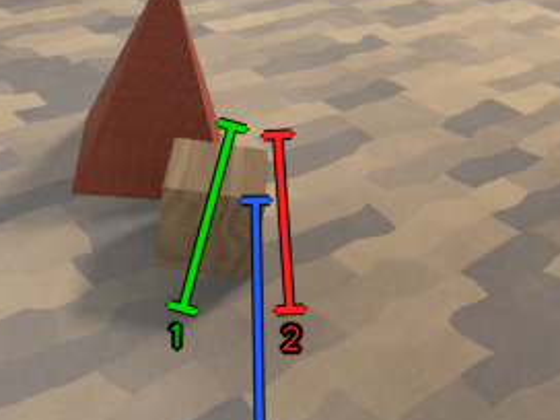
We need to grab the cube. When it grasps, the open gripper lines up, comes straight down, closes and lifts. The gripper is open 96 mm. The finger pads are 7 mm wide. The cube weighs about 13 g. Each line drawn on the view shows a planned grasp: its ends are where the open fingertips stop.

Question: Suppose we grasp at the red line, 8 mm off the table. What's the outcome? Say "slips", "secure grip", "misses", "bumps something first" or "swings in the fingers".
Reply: misses
